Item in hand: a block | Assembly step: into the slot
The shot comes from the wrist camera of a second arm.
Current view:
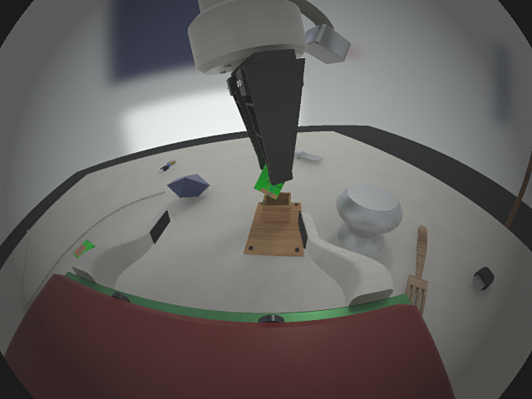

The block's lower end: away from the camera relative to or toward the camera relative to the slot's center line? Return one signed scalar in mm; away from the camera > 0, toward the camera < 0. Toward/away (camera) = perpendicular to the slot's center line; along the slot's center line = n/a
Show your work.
Leading end at x=266, y=192, slot at x=277, y=198
Gap along the axis ≈ 12.8 mm
Pushed straight in, it lands at x=266, y=203
Its miss has a component of 4.6 px toward the camera
Scale that way ≈ 0.54 px/mm
Offset = 4.6 / 0.54 = 8.5 mm
Answer: -8.5
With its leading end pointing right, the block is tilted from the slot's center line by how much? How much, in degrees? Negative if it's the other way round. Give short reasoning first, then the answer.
Leading end at x=266, y=192
10 mm back along its center line: x=270, y=182
If it were straight, that would be at x=265, y=182
The difference has a component of 5.4 px right
At about 1.12 px/mm, that's 5.4 / 1.12 = 4.8 mm
Its back end leans asin(4.8 / 10) = 29° that way, so its leading end points left
Answer: -29
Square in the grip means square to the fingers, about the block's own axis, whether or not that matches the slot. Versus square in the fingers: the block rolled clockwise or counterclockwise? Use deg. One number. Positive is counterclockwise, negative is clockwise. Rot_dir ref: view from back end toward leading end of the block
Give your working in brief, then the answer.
Across its leading end, its midline runs from x=255, y=186 to x=276, y=197
Square in the fingers, that would run from x=256, y=188 to x=275, y=195
So it's rolled about 29° clockwise
Answer: -29
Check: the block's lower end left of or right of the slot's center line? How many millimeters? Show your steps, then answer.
Leading end at x=266, y=192, slot at x=277, y=198
Gap along the axis ≈ 12.8 mm
Pushed straight in, it lands at x=266, y=203
Its miss has a component of 10.4 px left
Scale that way ≈ 1.04 px/mm
Offset = 10.4 / 1.04 = 10.0 mm
Answer: left, 10.0 mm
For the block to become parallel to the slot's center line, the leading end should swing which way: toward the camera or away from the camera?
away
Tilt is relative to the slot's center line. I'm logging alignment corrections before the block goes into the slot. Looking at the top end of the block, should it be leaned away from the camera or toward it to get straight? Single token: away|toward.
toward
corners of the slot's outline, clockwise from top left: x=266, y=192, x=289, y=193, x=288, y=205, x=263, y=205
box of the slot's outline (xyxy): [263, 192, 289, 205]
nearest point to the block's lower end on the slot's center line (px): x=276, y=187
